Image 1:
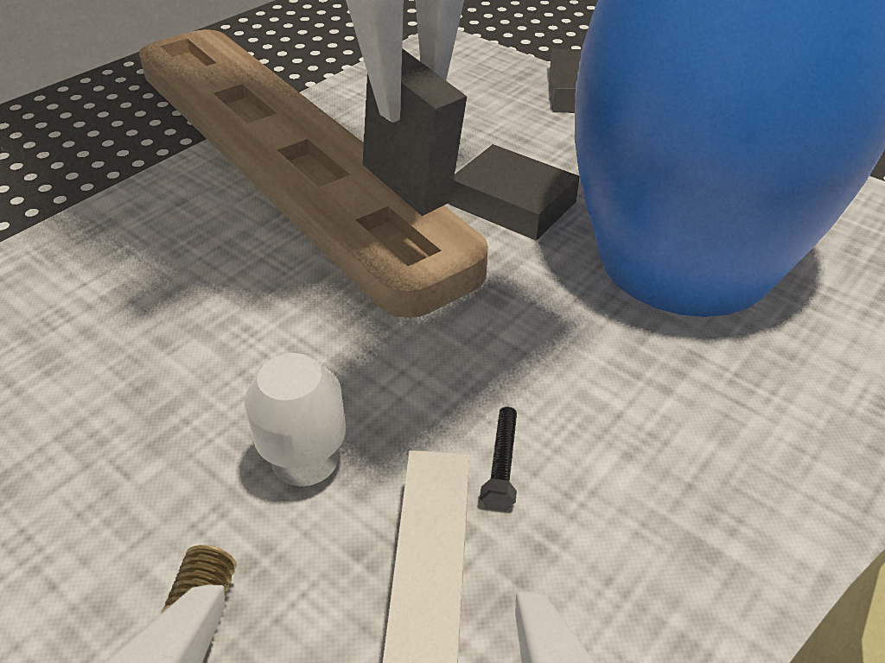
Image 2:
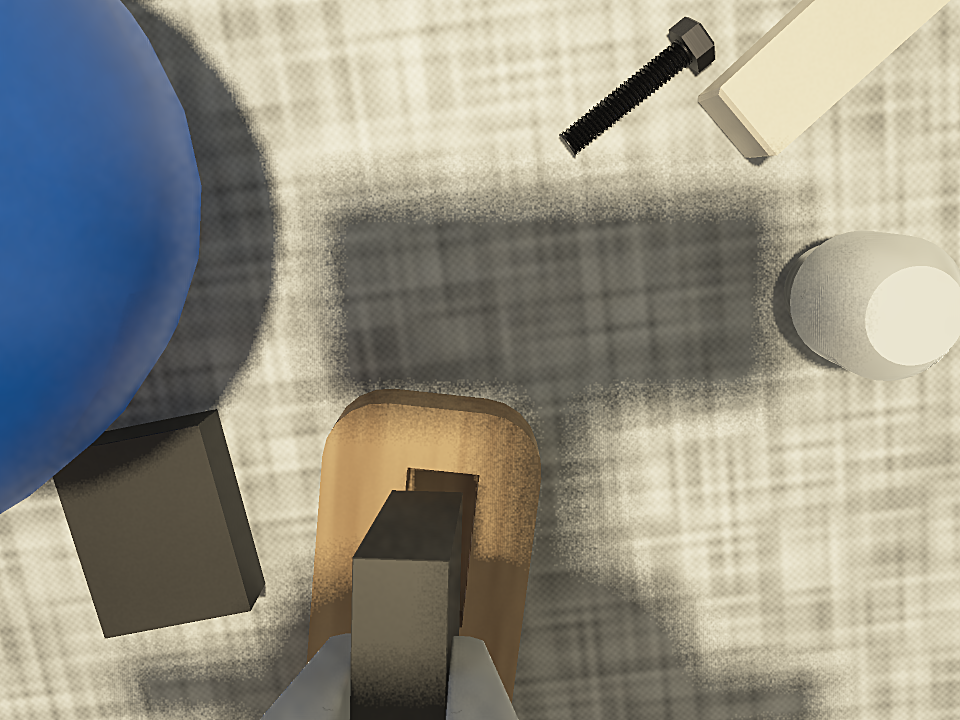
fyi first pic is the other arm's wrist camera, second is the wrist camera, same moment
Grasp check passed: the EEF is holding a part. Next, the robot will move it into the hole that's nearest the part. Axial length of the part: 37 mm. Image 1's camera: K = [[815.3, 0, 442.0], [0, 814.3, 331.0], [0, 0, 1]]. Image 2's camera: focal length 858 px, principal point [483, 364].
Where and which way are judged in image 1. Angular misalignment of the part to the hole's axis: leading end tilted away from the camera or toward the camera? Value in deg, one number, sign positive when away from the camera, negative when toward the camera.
6
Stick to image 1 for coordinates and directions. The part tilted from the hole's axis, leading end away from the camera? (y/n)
yes
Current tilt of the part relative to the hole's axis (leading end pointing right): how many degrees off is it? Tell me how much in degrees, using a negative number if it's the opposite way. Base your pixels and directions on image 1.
-6
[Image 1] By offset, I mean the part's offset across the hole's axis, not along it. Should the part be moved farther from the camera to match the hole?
Yes
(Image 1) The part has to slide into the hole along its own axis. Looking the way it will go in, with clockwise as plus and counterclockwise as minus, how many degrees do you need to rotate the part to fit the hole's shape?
+5°
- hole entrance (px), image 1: [397, 235]
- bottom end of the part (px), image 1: [405, 183]
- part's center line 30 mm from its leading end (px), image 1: [414, 99]
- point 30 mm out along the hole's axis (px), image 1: [393, 155]
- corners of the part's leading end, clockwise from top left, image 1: [362, 164], [390, 152], [450, 202], [422, 216]
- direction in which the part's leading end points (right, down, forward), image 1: [-0.11, 0.65, 0.75]
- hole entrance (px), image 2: [435, 549]
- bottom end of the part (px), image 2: [425, 579]
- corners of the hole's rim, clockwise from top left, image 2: [407, 467], [479, 474], [461, 627], [392, 620]
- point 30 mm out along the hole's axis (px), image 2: [424, 632]
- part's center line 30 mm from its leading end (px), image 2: [405, 655]
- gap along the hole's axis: 22.0 mm
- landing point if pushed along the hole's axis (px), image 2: [433, 525]
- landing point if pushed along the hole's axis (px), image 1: [407, 240]
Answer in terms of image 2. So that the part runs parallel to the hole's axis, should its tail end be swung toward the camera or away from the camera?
away
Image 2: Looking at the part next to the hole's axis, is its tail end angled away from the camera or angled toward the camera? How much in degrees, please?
toward, 8°
